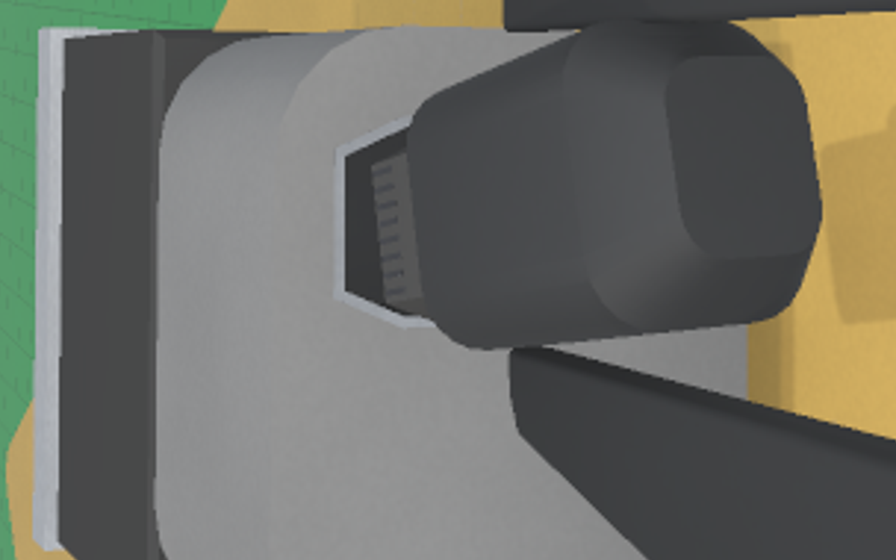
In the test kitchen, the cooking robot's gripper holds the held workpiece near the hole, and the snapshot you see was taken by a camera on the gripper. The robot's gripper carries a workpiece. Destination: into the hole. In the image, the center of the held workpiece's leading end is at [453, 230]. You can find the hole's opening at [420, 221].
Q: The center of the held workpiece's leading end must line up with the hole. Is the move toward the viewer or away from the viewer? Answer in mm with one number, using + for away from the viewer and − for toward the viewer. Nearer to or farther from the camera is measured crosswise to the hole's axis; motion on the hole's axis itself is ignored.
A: 1.1
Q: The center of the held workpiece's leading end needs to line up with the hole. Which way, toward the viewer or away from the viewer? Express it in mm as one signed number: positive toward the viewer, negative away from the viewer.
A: -1.1
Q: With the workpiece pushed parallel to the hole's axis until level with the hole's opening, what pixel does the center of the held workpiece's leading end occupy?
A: [409, 222]
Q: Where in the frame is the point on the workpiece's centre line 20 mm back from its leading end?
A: [583, 196]
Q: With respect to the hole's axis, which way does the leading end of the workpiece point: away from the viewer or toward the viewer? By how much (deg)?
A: away, 2 degrees
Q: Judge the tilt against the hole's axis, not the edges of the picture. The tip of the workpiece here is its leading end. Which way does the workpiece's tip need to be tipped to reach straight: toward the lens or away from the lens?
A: Toward the lens, by 2°.
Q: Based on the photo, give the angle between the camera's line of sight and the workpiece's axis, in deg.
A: 29 degrees
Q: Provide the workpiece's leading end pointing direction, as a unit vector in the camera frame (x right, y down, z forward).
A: [-0.36, 0.20, 0.91]
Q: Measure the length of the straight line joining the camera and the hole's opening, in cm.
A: 14.6 cm
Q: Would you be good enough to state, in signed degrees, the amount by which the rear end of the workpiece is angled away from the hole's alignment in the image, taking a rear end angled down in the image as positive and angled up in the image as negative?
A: -11°
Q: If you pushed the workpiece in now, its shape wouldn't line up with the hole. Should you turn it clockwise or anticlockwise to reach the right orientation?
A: Turn it clockwise.
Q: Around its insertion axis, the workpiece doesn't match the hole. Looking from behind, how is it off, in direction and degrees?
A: Counter-clockwise by 2°
